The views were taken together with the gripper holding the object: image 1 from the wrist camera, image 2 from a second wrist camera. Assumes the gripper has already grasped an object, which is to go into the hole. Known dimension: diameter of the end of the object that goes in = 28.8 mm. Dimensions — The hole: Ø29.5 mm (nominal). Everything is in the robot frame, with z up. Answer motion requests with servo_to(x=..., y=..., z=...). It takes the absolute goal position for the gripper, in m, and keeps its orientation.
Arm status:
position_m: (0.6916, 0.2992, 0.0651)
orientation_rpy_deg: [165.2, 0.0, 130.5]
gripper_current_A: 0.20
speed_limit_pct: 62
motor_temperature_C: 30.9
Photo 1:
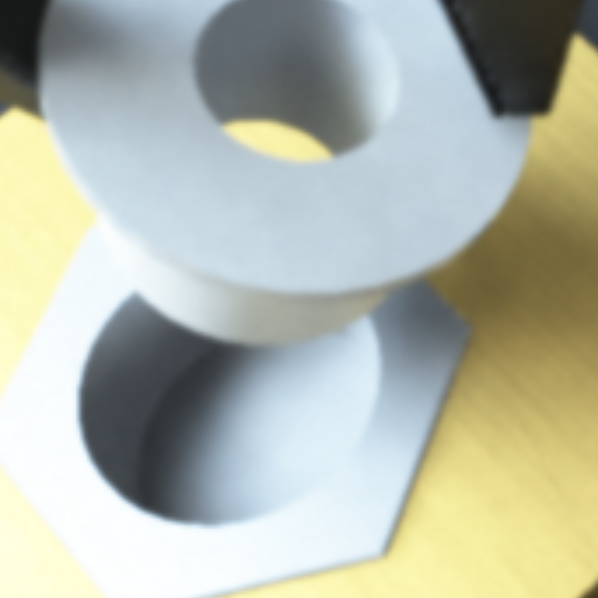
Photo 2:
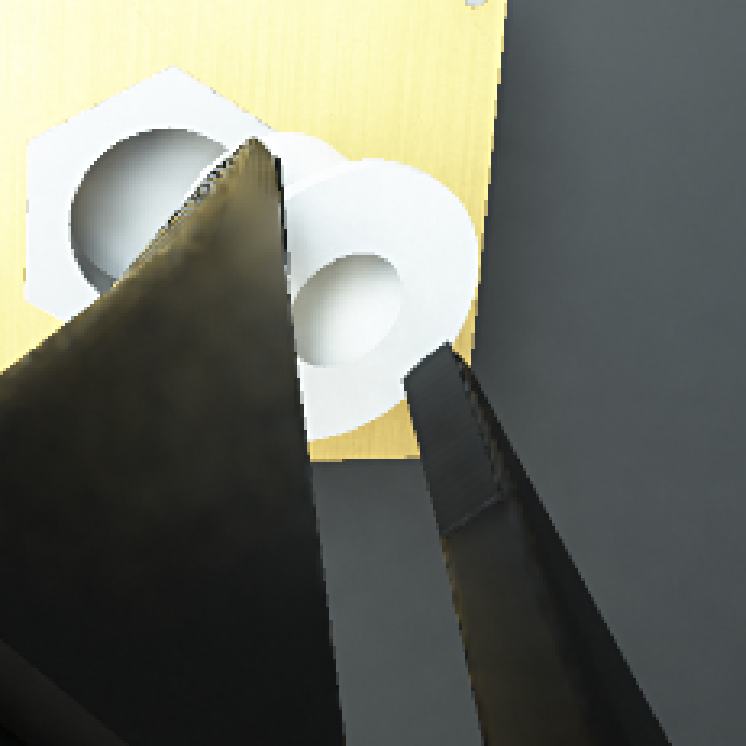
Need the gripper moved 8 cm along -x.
servo_to(x=0.6116, y=0.2992, z=0.0651)
